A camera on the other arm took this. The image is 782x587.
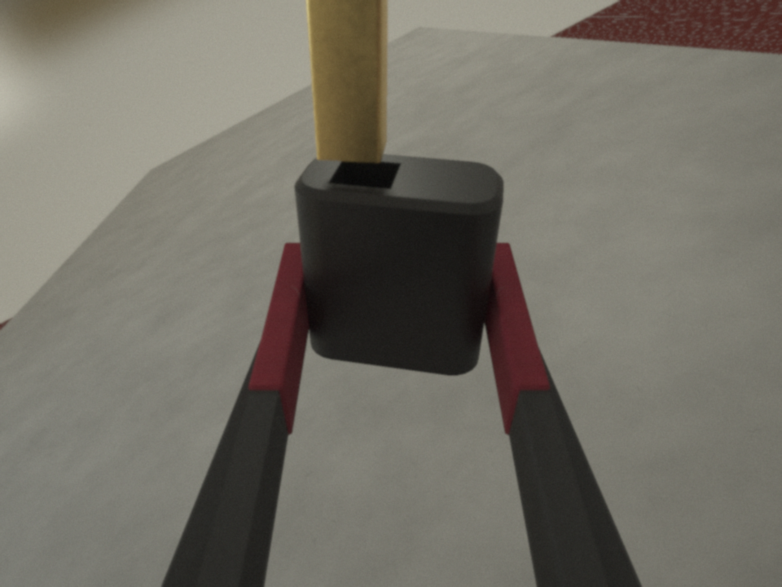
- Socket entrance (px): (365, 172)
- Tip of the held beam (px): (353, 149)
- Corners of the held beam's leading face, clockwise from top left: (327, 137), (387, 140), (381, 162), (315, 159)
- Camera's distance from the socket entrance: 9.2 cm
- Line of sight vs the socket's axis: 66°
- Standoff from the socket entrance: 4.7 mm
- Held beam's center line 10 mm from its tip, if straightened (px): (351, 85)
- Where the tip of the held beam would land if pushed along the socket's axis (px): (353, 176)

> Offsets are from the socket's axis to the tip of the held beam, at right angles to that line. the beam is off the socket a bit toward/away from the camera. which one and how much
toward, 1.4 mm

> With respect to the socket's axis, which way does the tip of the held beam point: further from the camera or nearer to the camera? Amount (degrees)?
2° nearer

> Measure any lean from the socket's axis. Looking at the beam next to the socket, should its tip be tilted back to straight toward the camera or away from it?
Its tip should be tilted back away from the camera.

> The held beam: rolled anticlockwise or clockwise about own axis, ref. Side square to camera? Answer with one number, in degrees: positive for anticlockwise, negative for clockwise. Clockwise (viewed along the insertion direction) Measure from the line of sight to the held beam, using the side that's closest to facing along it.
-9

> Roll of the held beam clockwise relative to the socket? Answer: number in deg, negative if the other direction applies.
-5

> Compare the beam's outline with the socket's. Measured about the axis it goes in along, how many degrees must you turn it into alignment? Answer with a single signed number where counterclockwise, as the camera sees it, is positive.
-5 degrees
